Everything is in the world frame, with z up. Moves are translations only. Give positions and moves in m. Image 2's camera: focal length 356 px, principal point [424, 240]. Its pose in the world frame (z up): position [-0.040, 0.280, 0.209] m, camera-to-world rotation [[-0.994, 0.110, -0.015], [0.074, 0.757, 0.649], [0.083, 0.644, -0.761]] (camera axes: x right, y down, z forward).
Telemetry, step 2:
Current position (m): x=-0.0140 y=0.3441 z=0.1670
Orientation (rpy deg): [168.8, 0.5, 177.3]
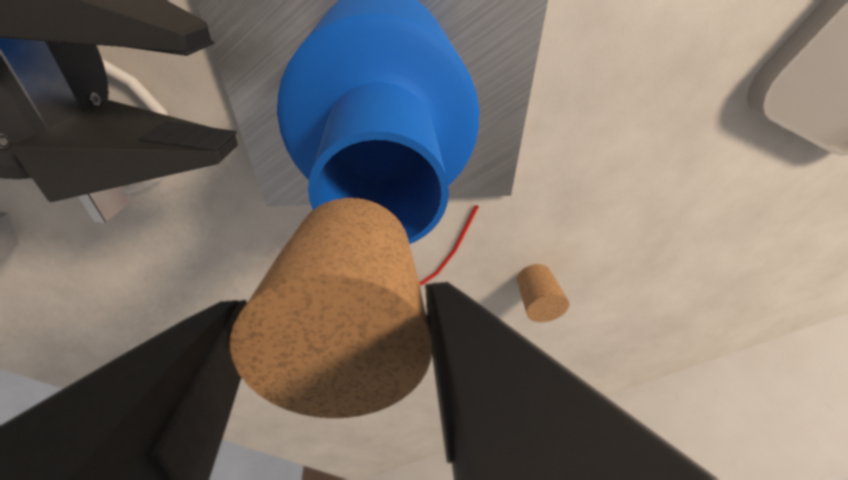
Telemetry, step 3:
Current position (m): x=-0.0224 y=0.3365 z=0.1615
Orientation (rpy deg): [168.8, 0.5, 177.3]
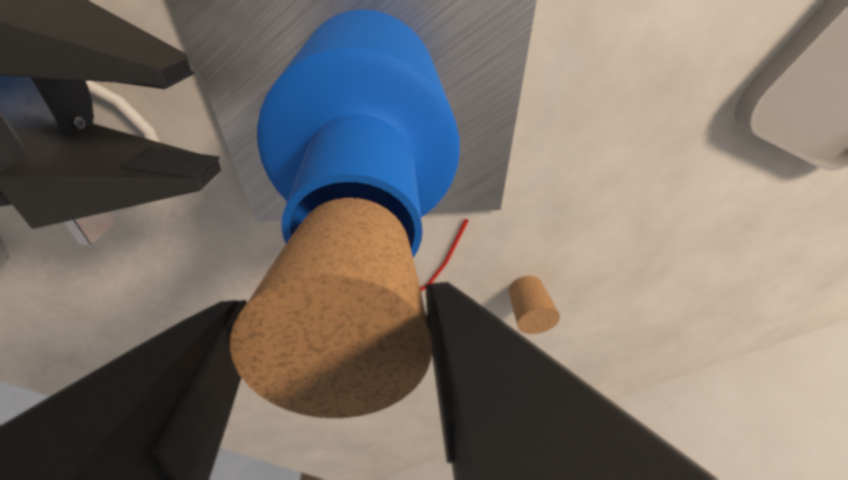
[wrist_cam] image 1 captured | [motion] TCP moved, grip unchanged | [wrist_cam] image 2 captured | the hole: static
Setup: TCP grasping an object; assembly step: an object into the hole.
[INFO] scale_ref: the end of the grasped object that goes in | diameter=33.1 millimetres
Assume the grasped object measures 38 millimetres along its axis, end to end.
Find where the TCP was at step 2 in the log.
x=-0.0140 y=0.3441 z=0.1670
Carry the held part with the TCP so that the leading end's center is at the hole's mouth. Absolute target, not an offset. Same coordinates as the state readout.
x=-0.0226 y=0.3349 z=0.1571
